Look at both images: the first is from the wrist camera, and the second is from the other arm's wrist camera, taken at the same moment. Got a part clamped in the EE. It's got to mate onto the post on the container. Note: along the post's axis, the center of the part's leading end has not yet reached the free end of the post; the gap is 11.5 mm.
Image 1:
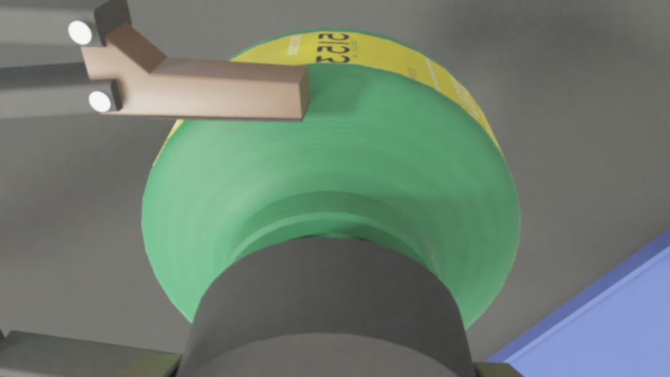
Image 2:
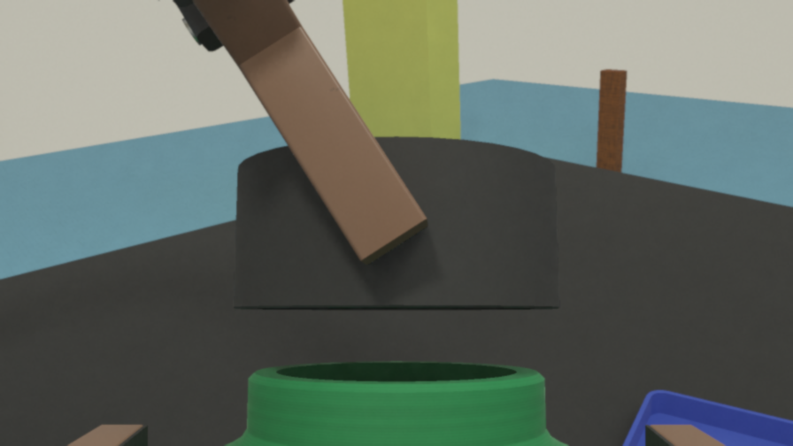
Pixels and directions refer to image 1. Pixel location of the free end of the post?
(329, 307)
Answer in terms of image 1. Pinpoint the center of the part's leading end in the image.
(328, 343)
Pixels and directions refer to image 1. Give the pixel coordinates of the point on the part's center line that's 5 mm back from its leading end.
(327, 360)
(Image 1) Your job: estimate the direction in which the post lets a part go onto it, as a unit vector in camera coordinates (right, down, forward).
[0.01, -0.54, 0.84]
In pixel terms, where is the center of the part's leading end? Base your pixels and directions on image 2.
(396, 309)
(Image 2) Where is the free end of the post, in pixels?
(396, 370)
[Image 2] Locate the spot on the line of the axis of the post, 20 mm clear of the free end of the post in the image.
(396, 264)
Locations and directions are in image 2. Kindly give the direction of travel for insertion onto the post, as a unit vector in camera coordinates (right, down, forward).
[0.00, 0.99, -0.13]
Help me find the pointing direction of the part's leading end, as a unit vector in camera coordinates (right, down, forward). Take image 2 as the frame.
[0.00, 0.99, -0.13]
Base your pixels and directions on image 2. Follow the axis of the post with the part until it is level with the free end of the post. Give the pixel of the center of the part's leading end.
(396, 370)
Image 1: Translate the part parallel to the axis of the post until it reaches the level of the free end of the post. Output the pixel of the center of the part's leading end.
(329, 307)
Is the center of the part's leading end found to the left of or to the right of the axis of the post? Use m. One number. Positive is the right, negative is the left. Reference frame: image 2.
0.0000
